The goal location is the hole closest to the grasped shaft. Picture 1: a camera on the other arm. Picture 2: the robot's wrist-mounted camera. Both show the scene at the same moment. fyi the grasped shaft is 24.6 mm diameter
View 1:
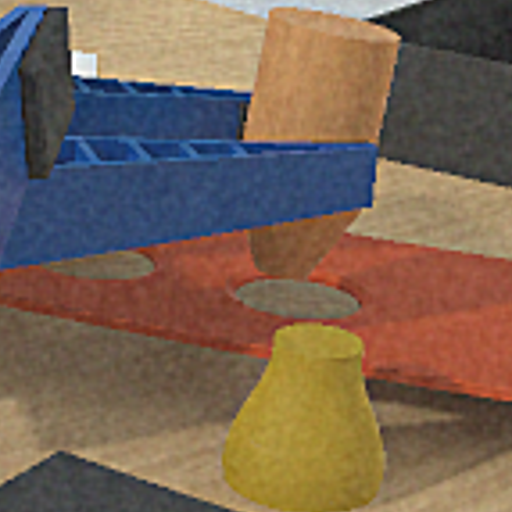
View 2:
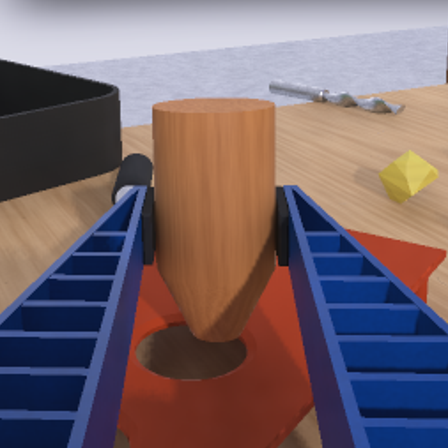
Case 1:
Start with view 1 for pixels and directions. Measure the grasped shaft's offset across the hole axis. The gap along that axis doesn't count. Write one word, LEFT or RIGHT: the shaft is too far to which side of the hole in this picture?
LEFT
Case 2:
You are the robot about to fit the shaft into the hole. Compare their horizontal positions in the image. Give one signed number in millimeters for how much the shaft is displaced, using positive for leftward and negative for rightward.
+4 mm
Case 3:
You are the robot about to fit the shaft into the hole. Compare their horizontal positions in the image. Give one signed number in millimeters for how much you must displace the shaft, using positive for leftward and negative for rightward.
-4 mm
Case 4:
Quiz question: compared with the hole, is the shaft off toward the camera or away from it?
Toward it
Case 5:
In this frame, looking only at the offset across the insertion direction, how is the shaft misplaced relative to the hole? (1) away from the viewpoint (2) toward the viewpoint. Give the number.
2
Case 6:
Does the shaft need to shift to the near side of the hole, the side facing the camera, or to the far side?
far
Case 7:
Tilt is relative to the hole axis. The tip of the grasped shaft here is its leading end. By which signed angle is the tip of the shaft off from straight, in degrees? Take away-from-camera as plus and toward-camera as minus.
-3°
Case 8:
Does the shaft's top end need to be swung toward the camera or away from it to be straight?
The top end needs to be swung toward the camera.
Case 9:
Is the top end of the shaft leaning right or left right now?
Right
